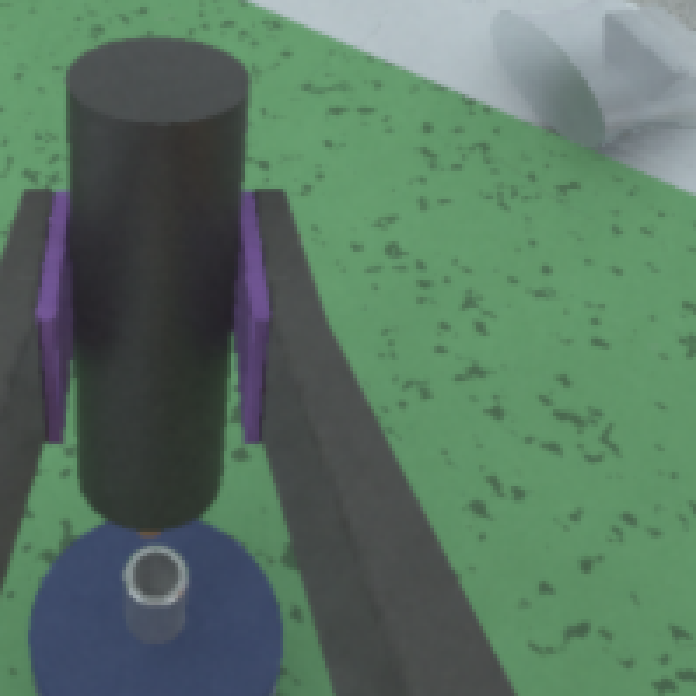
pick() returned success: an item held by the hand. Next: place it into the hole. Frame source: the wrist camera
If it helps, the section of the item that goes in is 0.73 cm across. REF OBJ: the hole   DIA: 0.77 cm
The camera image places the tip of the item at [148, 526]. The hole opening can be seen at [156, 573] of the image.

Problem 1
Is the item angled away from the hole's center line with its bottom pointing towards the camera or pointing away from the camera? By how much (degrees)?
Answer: Towards, 7.7 deg
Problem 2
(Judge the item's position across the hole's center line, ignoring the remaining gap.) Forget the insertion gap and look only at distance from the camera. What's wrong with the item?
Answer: Too close to the camera.
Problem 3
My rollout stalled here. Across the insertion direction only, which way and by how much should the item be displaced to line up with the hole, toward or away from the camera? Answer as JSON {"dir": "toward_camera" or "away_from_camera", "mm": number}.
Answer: {"dir": "away_from_camera", "mm": 1.0}
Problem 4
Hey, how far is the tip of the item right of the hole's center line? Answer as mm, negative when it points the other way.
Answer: -1.3
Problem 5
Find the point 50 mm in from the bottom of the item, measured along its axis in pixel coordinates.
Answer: [154, 259]
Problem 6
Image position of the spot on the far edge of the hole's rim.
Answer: [156, 551]
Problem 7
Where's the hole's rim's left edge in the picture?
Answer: [132, 573]
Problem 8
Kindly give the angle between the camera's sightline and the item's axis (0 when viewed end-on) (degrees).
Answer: 38.9 deg
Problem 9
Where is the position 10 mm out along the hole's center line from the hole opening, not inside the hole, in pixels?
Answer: [157, 539]
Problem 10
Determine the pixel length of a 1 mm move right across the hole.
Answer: 6.3
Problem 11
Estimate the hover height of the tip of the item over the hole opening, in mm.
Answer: 15.2 mm
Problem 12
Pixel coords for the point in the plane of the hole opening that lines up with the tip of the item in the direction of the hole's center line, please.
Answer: [147, 579]
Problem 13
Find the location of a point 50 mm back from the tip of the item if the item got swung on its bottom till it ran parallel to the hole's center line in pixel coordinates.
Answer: [153, 296]
